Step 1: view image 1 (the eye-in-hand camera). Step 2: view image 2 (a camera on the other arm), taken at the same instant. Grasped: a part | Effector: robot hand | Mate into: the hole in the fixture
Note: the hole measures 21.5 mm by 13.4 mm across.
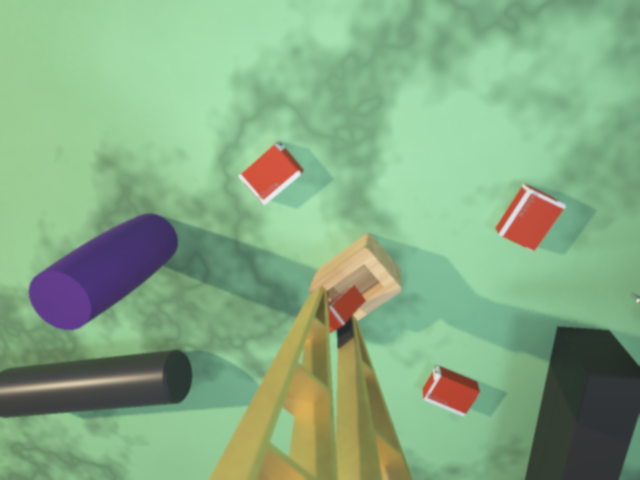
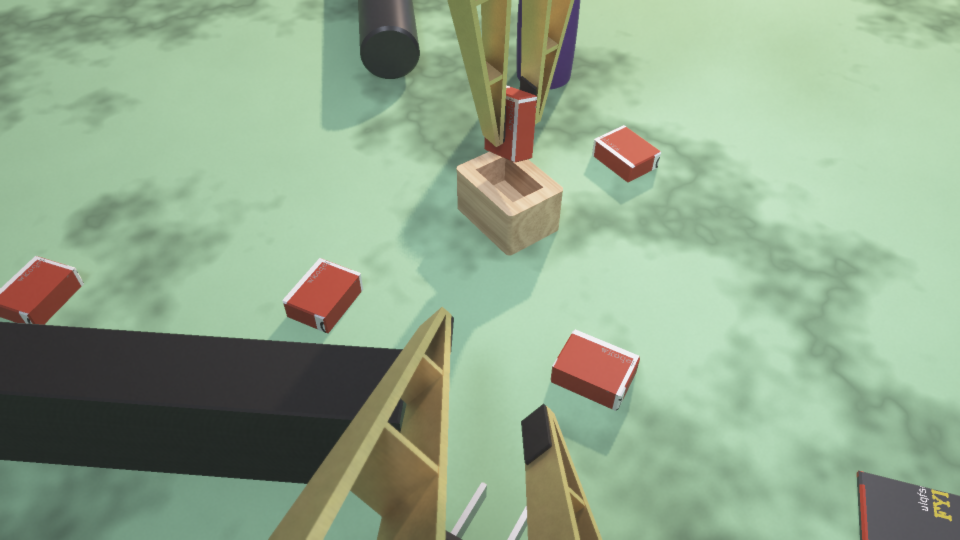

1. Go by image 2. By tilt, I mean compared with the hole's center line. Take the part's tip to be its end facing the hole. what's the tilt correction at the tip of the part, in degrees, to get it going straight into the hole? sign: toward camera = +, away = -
-19°

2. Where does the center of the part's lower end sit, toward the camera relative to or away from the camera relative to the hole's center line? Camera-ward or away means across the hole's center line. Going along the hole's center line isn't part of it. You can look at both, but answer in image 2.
away

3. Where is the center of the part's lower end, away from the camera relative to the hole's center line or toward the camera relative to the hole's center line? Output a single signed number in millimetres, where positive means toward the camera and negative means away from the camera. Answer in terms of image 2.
-2.2
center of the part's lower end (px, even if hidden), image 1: [346, 301]
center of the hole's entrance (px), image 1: [354, 290]
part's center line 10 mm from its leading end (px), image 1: [335, 312]
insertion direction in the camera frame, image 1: [0.14, -0.36, 0.92]
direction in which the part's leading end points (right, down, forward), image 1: [0.46, -0.31, 0.83]
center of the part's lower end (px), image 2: [507, 154]
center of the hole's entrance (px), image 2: [509, 178]
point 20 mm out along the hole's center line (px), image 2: [511, 131]
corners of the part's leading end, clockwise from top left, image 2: [486, 150], [501, 146], [530, 159], [514, 162]
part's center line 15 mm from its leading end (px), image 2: [510, 111]
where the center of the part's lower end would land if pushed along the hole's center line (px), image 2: [507, 174]
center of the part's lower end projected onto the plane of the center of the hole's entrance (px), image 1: [348, 291]
